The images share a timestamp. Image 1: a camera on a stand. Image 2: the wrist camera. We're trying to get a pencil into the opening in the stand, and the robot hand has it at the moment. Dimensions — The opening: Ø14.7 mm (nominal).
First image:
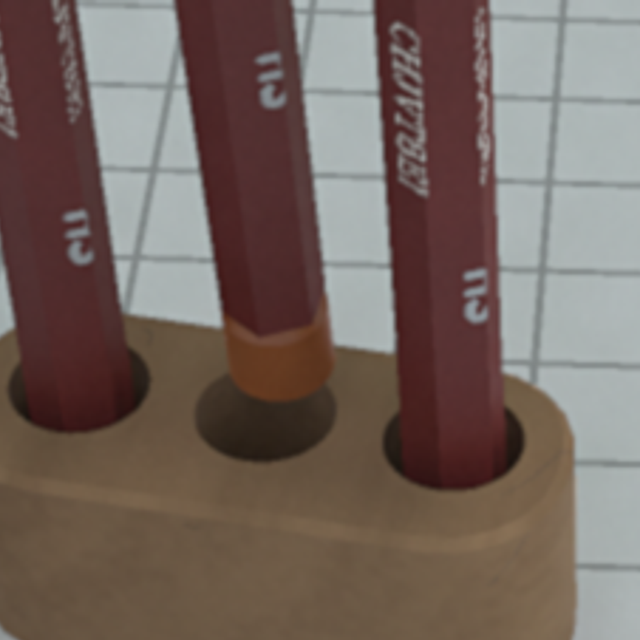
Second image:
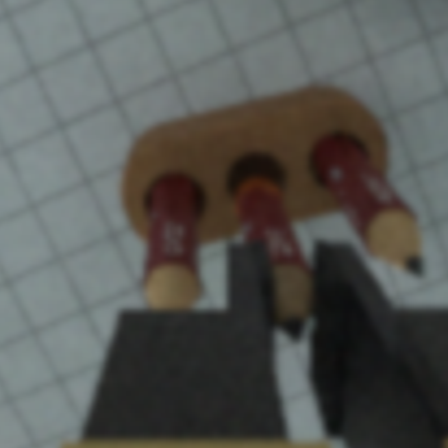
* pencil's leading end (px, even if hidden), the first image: (282, 367)
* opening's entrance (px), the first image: (265, 412)
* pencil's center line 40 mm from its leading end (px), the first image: (244, 80)
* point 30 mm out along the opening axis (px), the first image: (241, 187)
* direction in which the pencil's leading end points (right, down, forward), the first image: [-0.03, 0.60, 0.80]
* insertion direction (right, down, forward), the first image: [-0.03, 0.66, 0.75]
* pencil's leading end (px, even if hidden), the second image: (258, 201)
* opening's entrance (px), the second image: (257, 181)
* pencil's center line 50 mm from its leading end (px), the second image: (271, 248)
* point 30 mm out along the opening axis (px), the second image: (267, 215)
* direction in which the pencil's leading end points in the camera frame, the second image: [0.00, -0.24, 0.97]
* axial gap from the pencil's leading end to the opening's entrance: 2.8 mm
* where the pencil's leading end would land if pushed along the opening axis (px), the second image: (257, 198)
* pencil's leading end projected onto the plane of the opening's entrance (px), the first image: (284, 387)
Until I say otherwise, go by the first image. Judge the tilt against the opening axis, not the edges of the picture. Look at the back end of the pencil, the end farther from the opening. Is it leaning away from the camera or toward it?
Toward it
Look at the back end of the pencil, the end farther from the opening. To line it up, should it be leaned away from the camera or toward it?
Away
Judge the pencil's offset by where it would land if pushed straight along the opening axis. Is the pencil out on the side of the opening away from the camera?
Yes
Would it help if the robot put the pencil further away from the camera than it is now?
No
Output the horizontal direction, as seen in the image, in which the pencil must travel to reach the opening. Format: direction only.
left
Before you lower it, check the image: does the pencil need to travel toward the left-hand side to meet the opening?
Yes
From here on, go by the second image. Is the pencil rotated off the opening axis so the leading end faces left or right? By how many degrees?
right, 1 degree
